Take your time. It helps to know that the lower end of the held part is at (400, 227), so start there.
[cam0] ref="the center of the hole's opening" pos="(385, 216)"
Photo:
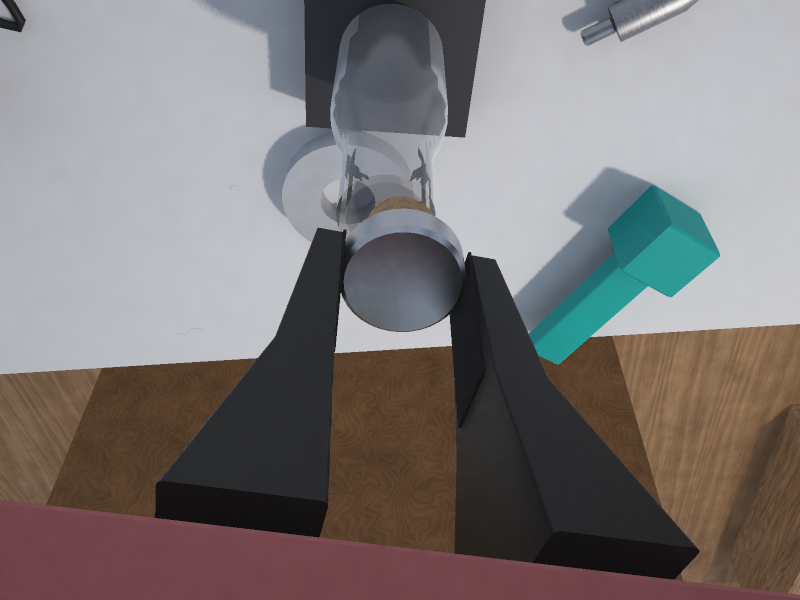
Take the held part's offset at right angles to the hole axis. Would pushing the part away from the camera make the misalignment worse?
No
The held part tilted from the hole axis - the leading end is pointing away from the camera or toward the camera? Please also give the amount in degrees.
away, 8°
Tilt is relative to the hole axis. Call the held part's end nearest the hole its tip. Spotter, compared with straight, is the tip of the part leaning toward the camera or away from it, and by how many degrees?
Away from the camera, 8°
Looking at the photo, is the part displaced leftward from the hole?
No
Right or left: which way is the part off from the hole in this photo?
It's off to the right.
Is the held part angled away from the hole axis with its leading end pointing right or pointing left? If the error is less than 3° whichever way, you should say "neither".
neither
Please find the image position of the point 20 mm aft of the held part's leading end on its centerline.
(402, 275)
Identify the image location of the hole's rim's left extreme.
(345, 215)
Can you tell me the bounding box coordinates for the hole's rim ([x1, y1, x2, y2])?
[345, 182, 426, 248]
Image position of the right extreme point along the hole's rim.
(426, 217)
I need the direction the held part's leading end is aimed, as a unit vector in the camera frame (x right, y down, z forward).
[-0.02, -0.57, 0.82]
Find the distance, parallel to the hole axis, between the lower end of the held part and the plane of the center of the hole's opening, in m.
0.0084 m
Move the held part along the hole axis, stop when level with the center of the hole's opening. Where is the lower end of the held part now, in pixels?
(401, 205)
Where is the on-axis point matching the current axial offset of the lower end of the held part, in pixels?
(385, 238)
